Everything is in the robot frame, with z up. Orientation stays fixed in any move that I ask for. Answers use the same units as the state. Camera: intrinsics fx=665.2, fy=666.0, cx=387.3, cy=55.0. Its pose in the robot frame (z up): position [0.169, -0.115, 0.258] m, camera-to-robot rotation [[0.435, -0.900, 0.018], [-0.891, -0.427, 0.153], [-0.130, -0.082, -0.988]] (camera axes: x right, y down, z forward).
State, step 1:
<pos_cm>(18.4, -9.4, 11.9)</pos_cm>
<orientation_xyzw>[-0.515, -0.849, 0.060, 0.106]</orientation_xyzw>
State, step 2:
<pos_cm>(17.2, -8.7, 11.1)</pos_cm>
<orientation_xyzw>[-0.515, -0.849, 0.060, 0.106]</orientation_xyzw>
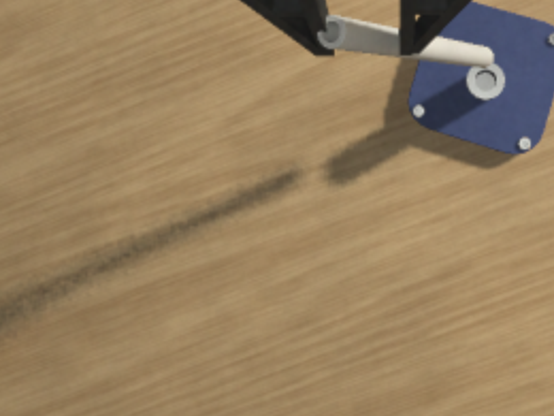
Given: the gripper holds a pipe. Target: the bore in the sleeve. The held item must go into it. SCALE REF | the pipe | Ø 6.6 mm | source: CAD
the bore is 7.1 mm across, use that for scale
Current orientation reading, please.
[-0.515, -0.849, 0.060, 0.106]
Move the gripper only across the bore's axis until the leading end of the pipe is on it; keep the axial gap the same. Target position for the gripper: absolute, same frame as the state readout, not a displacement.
(16.6, -9.1, 11.1)
